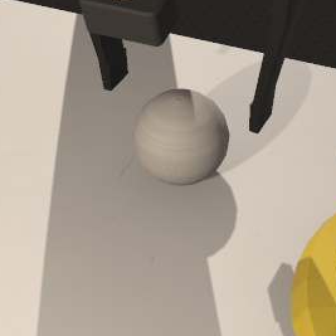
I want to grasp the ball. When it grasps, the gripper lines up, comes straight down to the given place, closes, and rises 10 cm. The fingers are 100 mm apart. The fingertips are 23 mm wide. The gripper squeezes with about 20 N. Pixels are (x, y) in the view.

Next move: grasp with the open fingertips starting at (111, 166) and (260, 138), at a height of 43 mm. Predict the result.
It slips out of the fingers as they lift.
